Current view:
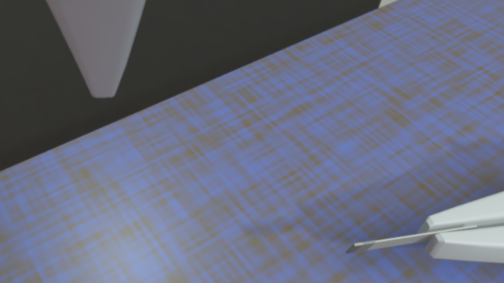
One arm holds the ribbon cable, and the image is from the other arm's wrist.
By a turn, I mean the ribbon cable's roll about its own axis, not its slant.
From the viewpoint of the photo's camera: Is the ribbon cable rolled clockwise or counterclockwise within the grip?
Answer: Clockwise
